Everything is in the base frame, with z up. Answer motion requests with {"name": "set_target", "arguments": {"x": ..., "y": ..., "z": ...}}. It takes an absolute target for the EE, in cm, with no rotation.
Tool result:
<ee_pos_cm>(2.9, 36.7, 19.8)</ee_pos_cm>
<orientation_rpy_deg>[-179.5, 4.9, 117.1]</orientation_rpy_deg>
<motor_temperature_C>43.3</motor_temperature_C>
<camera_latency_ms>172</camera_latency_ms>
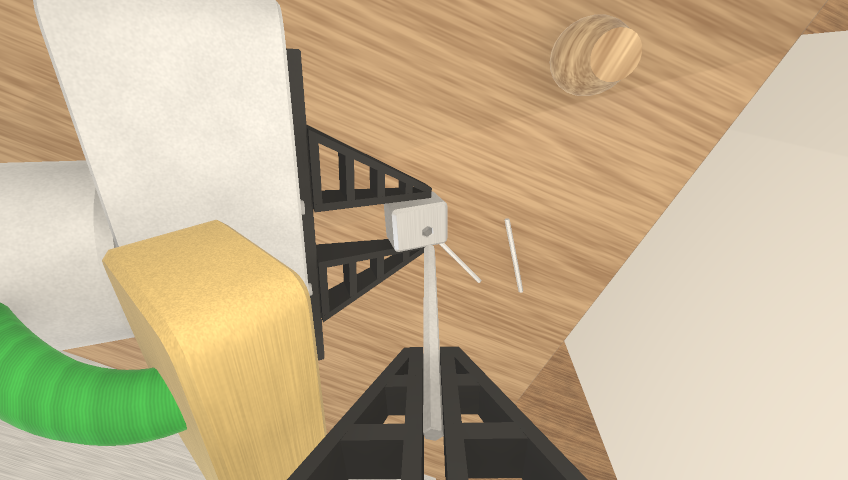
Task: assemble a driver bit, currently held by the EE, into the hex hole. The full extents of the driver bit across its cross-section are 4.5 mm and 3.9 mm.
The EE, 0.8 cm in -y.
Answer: {"name": "set_target", "arguments": {"x": 2.9, "y": 35.9, "z": 19.8}}
